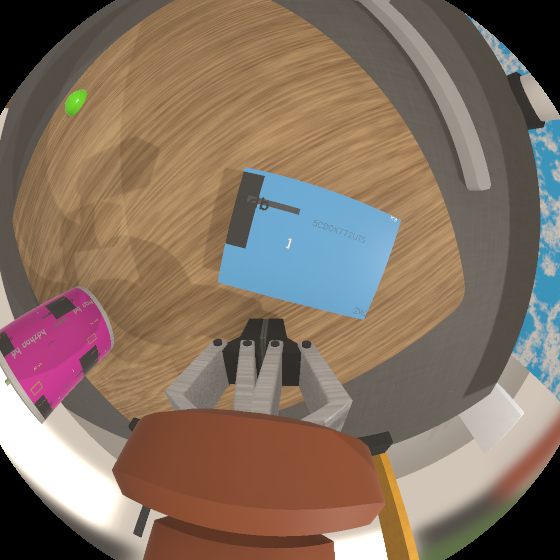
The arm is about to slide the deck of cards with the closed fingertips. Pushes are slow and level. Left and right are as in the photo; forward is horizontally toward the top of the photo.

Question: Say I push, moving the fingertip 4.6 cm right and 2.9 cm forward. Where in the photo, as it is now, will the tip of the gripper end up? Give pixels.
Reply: [342, 292]

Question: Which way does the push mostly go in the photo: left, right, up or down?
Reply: right

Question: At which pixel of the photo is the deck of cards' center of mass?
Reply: [310, 246]

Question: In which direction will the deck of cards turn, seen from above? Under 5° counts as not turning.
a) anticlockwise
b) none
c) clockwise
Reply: a
